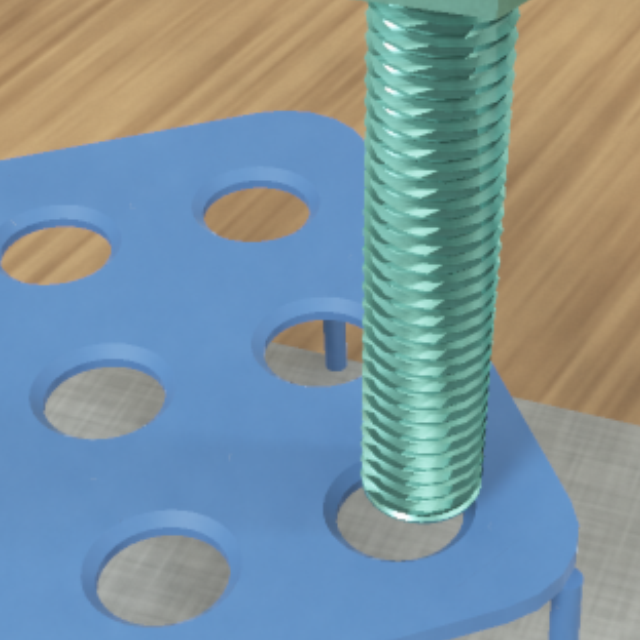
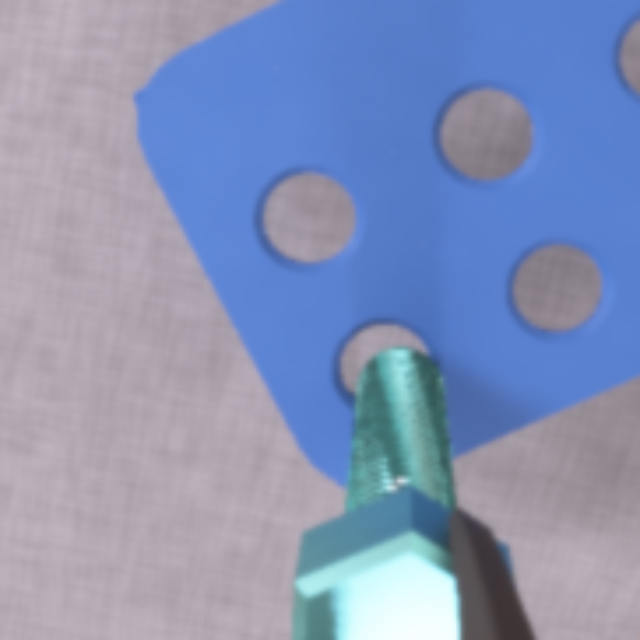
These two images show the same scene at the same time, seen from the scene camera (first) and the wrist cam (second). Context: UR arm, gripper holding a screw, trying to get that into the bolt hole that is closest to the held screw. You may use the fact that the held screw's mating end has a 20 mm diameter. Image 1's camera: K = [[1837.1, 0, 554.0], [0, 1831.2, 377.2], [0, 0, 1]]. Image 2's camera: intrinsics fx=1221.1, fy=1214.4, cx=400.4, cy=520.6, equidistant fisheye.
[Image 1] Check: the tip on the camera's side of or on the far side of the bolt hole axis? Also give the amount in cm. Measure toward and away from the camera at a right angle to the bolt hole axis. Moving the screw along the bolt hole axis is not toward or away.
far side, 0.30 cm
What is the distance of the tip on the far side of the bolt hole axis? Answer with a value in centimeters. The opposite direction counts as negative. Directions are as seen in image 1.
0.30
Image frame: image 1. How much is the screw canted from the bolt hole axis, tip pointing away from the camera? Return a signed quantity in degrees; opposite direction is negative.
1
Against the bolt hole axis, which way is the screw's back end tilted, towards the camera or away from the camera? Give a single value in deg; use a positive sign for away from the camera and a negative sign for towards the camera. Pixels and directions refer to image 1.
-1
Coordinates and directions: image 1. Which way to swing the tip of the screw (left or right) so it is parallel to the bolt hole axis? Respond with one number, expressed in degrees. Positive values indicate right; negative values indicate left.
2
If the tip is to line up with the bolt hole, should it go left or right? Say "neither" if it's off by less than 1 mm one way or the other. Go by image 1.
left
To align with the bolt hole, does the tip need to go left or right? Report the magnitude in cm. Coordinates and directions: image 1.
left, 0.36 cm
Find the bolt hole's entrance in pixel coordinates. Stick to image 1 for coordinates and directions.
(399, 505)
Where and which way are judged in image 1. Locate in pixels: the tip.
(421, 482)
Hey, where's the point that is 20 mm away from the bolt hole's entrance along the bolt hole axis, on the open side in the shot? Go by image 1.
(397, 414)
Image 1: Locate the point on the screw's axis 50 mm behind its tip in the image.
(432, 240)
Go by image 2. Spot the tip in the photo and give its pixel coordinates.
(400, 386)
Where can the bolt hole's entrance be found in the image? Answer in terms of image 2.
(385, 370)
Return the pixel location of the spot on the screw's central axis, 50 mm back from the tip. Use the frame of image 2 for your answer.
(400, 471)
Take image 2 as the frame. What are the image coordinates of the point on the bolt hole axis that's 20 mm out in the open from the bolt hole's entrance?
(385, 395)
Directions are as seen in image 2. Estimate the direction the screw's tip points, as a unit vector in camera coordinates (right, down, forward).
[0.00, -0.43, 0.90]
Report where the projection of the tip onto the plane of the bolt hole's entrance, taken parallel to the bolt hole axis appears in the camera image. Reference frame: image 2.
(400, 383)
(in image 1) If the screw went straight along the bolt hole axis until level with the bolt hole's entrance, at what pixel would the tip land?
(421, 492)
